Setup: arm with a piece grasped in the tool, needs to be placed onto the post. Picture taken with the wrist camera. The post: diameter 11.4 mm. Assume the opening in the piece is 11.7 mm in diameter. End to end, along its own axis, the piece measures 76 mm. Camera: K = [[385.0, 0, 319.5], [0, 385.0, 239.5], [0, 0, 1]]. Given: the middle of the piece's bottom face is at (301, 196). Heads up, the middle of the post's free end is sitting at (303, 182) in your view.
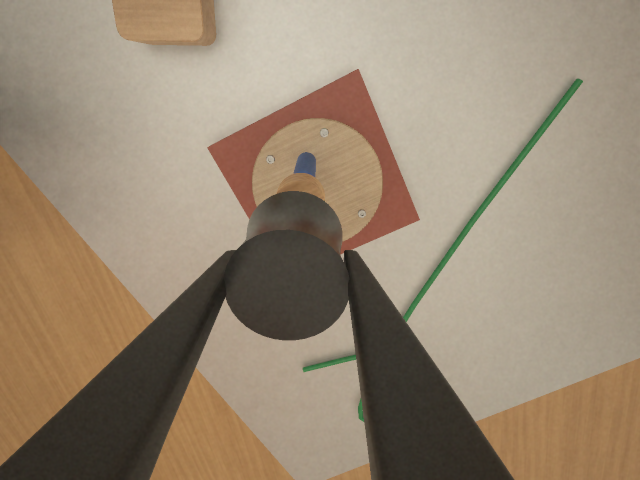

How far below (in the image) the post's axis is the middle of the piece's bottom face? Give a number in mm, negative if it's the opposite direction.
-1
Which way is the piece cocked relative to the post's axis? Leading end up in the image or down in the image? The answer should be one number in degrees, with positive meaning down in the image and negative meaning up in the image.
0
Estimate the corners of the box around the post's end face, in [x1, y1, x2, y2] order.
[291, 170, 315, 193]
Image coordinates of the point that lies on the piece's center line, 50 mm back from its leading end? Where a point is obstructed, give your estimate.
(293, 244)
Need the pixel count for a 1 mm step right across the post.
2.1
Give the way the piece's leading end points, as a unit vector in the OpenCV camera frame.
[0.00, -0.39, 0.92]
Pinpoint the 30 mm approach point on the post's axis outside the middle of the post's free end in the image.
(300, 200)
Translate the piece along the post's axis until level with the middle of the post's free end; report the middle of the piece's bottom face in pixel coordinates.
(303, 180)
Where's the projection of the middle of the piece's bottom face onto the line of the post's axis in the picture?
(300, 197)
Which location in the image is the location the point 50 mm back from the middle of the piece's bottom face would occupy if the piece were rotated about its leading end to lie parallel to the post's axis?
(293, 243)
